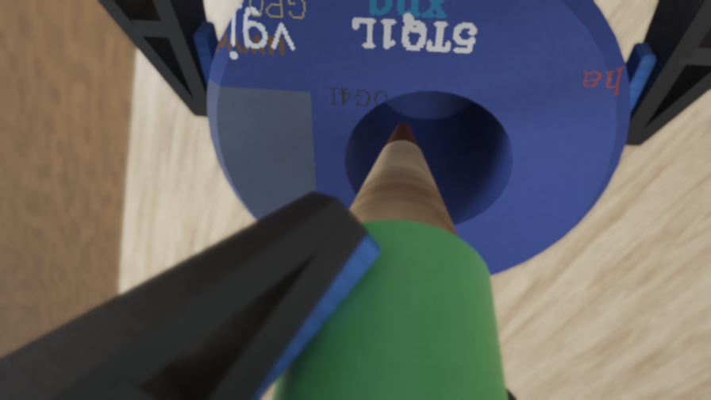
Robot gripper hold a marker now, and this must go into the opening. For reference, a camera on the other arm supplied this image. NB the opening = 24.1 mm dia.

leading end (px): [403, 128]
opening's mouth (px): [426, 166]
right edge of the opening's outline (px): [511, 170]
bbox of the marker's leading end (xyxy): [396, 122, 409, 133]
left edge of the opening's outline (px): [344, 162]
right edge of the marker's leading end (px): [409, 128]
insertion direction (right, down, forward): [0.12, -0.62, 0.77]
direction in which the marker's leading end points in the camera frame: [0.10, -0.64, 0.76]

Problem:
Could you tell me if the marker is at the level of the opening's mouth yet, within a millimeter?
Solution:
yes
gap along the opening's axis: 0.2 mm
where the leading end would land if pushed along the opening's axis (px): [403, 127]

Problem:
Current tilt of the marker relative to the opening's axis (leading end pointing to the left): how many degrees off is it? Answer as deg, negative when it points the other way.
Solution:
1

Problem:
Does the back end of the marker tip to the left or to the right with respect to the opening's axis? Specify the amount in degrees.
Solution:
right, 1°

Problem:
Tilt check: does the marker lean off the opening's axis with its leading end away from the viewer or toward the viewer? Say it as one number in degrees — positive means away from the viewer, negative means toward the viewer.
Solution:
-1

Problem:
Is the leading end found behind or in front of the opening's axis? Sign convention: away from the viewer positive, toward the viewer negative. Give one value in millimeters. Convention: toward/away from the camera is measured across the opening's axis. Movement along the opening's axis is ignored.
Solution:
-6.4
